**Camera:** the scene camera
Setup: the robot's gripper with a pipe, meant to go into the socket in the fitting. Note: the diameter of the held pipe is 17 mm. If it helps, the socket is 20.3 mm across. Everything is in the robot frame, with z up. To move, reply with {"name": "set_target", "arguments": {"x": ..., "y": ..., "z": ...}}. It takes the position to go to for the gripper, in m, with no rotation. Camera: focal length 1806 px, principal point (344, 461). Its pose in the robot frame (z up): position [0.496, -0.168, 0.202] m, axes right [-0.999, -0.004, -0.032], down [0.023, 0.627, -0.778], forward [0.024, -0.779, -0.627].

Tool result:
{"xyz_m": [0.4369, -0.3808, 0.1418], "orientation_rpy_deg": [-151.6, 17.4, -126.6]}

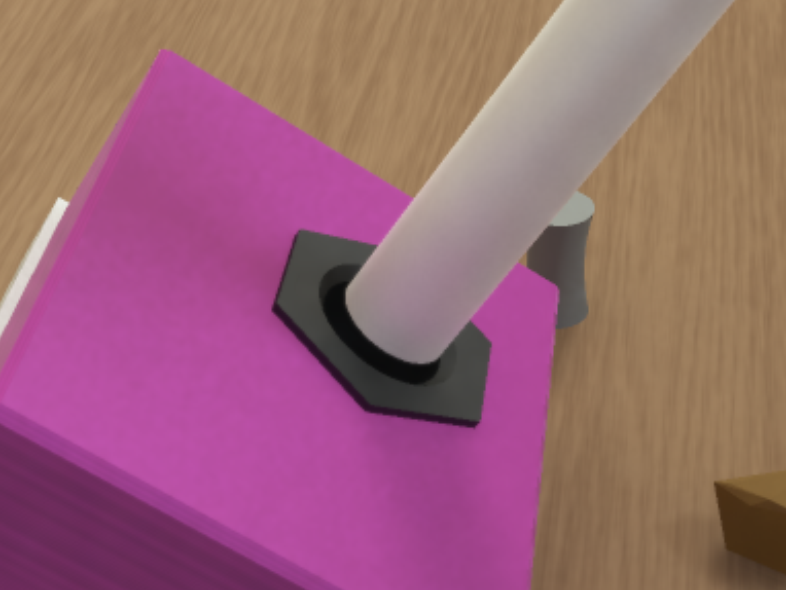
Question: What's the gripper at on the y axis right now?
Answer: -0.3808
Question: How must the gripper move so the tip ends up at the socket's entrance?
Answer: {"name": "set_target", "arguments": {"x": 0.4378, "y": -0.3812, "z": 0.1409}}
